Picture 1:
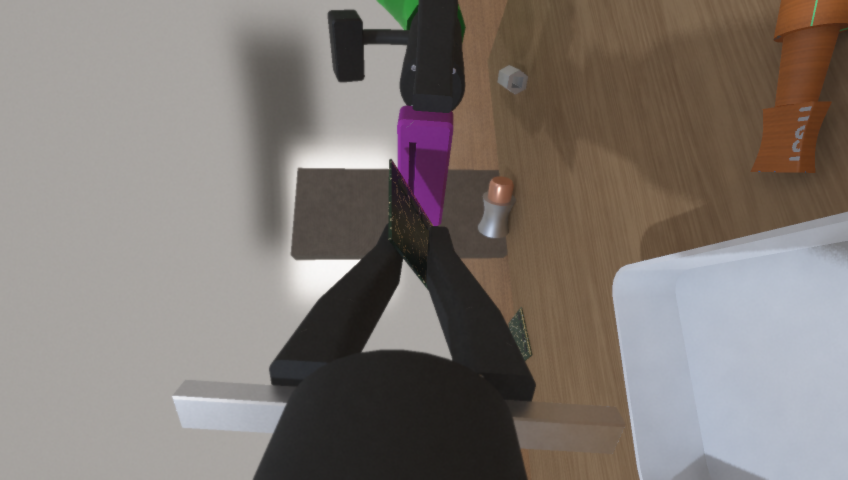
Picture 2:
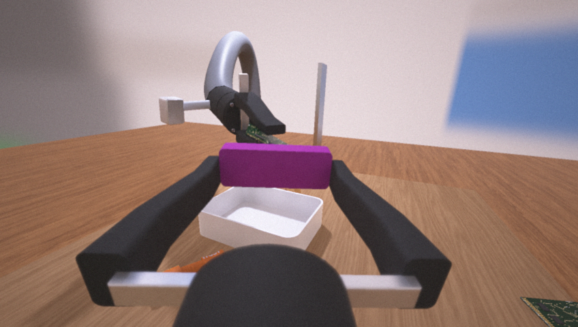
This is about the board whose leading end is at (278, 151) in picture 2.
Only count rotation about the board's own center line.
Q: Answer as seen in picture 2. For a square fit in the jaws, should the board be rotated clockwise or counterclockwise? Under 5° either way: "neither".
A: counterclockwise

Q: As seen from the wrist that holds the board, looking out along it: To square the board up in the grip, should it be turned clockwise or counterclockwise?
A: clockwise

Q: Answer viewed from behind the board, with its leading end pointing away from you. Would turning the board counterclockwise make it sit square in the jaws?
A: no
